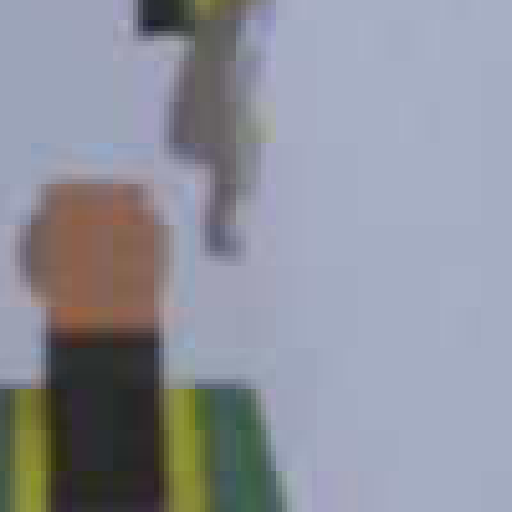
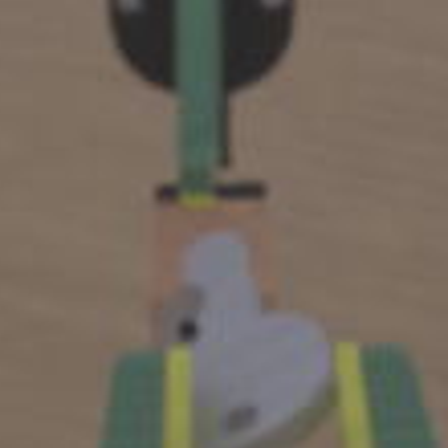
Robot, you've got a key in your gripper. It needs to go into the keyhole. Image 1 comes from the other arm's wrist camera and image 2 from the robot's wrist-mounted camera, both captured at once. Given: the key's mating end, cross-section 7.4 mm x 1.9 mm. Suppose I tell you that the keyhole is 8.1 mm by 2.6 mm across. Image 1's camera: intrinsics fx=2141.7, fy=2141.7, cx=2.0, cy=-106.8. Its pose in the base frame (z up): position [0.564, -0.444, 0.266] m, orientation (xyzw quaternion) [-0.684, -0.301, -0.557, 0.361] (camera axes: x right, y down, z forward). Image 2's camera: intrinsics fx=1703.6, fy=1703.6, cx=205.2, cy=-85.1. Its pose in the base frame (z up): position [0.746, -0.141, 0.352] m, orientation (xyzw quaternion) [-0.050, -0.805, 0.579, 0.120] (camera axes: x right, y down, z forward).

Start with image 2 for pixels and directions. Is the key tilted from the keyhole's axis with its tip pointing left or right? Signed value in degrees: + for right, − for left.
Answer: -5
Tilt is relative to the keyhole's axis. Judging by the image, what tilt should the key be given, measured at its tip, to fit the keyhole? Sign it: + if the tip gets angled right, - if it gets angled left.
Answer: 5°
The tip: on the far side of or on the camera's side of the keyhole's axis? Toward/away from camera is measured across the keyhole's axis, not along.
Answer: camera's side
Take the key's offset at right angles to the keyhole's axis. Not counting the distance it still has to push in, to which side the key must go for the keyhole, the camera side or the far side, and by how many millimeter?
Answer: To the far side, 12 mm.
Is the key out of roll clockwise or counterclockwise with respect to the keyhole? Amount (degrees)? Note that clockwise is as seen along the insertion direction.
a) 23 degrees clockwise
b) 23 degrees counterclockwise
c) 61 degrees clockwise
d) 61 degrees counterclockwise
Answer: b
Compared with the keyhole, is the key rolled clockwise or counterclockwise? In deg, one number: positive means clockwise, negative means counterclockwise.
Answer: -23
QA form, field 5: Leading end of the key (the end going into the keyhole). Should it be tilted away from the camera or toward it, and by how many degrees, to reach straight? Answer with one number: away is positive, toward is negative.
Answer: -3°
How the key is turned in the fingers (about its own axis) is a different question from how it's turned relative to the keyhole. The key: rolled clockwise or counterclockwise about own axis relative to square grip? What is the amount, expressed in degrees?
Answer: counterclockwise, 23 degrees
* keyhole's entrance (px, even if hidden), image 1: (95, 253)
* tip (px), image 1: (231, 249)
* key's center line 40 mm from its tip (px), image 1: (217, 20)
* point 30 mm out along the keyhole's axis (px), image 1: (87, 96)
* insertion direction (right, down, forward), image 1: [-0.01, 0.37, -0.93]
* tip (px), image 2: (210, 242)
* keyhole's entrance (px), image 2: (213, 329)
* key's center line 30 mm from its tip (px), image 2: (237, 389)
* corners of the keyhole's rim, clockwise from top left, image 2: (178, 320), (247, 318), (248, 338), (179, 340)
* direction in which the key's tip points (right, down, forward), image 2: [-0.09, -0.29, 0.95]
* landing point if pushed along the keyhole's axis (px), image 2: (210, 241)
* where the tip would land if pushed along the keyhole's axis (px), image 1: (232, 250)
